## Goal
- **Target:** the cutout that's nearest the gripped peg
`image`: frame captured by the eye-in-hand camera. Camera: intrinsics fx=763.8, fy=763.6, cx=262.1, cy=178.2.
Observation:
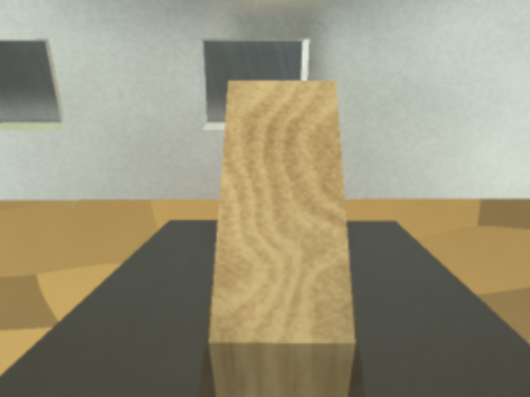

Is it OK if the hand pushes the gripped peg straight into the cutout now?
Not yet. Tilt the gripped peg's rear end 8° closer to the camera, pivoting on its tip. Shift the gripped peg 4 mm left and 1 mm farther from the camera. Then push it straight in.

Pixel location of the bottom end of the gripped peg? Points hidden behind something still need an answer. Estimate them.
(282, 119)

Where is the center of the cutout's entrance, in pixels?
(253, 86)

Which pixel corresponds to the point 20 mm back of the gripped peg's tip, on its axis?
(282, 226)

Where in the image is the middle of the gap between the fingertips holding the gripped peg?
(282, 242)

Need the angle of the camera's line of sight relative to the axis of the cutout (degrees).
33

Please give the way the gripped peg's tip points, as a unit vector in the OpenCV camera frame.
[0.02, -0.74, 0.67]

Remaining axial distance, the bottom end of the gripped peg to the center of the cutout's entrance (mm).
11 mm

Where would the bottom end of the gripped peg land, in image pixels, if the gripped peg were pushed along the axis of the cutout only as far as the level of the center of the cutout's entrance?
(280, 79)
